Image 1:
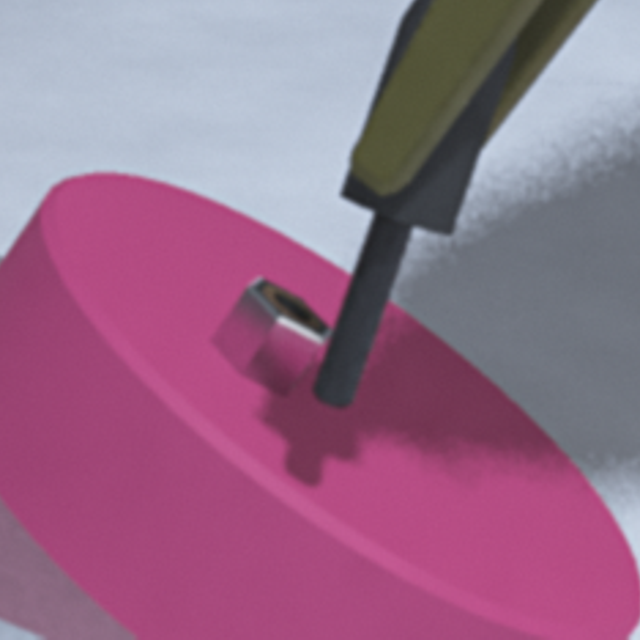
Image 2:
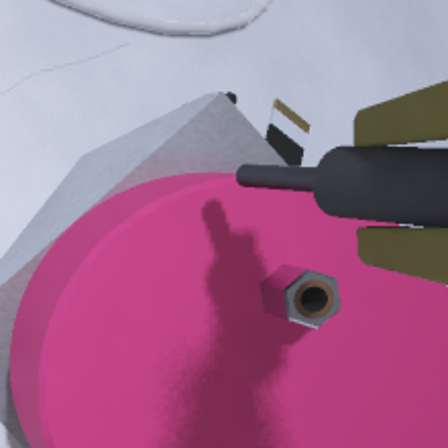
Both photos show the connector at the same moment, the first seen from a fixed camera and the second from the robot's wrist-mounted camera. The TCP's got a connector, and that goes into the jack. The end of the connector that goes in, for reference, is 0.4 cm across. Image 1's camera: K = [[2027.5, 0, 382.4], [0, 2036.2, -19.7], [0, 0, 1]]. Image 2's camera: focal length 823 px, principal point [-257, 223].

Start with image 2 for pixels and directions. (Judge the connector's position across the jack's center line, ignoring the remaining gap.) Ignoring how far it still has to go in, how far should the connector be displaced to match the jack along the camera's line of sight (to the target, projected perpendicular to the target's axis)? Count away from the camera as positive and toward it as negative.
+18 mm

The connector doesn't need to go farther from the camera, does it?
Yes, it does.

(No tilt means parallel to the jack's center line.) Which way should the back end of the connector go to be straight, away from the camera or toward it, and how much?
Toward the camera, 17 degrees.

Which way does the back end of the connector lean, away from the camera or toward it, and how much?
Away from the camera, 17 degrees.

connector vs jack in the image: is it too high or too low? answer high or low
high
